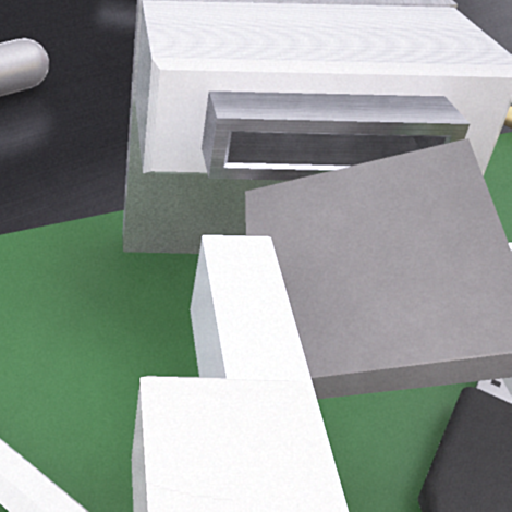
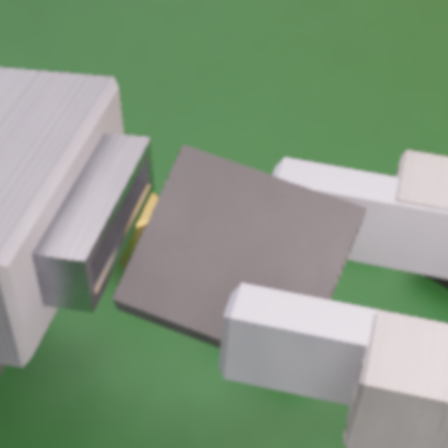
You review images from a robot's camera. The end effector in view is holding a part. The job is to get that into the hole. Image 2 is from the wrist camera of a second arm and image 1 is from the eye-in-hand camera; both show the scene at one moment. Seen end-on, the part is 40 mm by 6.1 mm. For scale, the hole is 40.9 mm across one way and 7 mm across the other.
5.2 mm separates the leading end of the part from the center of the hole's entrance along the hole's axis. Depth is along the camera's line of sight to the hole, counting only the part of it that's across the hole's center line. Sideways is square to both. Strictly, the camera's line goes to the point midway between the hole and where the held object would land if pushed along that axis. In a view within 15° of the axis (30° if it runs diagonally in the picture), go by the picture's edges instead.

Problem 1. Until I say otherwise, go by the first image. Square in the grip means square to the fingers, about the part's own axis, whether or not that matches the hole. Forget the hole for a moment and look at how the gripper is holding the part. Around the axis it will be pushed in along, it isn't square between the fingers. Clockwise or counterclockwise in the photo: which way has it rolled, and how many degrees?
counterclockwise, 27.5 degrees

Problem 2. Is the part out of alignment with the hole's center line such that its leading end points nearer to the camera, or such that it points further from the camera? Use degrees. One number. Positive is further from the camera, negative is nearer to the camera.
-3.4

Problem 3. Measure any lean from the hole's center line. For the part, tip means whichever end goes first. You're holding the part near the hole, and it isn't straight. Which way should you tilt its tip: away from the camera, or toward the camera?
away

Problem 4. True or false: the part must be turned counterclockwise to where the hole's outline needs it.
False

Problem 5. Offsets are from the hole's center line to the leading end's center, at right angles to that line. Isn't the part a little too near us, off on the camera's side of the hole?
No

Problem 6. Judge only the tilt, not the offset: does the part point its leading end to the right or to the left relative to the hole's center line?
right

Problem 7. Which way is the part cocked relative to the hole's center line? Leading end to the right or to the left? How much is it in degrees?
right, 11.8°

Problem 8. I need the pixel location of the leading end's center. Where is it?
(353,177)

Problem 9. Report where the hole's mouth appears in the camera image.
(335,151)

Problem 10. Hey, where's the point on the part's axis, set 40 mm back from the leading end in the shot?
(386,355)

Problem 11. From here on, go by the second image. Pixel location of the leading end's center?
(149,226)

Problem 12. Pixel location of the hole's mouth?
(123,221)

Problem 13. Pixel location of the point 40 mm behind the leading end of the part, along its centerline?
(314,286)

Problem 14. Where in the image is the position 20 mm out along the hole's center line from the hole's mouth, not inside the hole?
(210,231)

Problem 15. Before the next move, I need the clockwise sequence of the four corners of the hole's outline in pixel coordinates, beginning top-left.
(147,157), (150,184), (96,291), (92,264)

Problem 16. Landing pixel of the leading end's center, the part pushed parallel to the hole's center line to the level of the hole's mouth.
(127,224)

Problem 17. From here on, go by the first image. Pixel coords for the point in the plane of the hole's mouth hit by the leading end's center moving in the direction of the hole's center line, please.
(345,162)
